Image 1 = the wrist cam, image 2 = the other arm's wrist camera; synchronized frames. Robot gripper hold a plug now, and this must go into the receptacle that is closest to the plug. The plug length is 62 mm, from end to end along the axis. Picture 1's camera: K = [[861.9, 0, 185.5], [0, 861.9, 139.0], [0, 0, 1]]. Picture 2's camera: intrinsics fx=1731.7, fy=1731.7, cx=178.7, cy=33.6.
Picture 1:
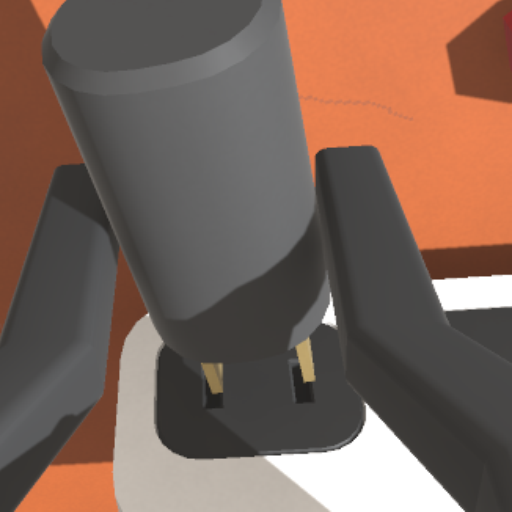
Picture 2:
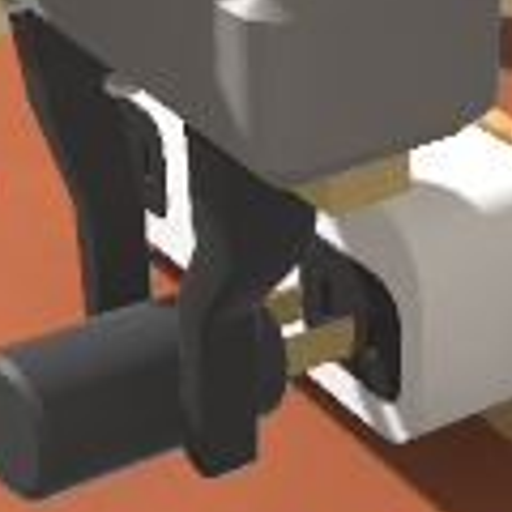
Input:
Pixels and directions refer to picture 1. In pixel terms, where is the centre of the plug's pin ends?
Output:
(262, 368)
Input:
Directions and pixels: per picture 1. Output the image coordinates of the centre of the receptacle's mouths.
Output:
(256, 383)
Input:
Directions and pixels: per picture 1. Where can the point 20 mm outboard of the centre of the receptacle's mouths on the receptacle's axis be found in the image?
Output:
(250, 283)
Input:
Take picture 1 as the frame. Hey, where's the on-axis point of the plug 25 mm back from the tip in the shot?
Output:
(229, 256)
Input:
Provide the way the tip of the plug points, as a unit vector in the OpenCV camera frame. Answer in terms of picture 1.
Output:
[0.22, 0.72, 0.66]
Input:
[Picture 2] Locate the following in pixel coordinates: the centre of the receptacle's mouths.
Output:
(347, 316)
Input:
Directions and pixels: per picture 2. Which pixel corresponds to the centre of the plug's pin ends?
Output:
(325, 318)
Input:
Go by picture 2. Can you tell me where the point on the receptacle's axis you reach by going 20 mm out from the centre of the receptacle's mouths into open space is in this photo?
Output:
(243, 354)
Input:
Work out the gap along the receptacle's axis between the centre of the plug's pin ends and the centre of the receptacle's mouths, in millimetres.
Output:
3.7
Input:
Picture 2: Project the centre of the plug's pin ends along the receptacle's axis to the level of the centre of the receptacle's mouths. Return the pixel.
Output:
(344, 311)
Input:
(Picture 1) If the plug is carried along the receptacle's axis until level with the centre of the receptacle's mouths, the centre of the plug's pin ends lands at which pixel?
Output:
(263, 385)
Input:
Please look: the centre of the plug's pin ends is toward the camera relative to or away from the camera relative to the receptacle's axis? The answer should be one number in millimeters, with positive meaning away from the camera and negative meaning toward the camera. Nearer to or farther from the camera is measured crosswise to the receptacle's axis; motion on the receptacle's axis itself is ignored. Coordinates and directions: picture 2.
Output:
+0.4
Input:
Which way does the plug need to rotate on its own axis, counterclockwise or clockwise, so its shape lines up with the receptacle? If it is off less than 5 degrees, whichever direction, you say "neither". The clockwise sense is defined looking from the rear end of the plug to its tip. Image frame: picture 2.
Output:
neither
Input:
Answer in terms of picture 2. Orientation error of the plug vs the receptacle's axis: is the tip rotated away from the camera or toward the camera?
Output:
away
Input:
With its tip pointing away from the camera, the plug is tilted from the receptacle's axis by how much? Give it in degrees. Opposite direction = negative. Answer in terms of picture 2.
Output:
+10.0
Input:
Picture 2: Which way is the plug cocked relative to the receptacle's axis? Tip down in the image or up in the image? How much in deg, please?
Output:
0.7 degrees down
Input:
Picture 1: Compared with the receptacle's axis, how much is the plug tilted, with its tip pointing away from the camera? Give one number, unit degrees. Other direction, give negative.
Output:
+6.8
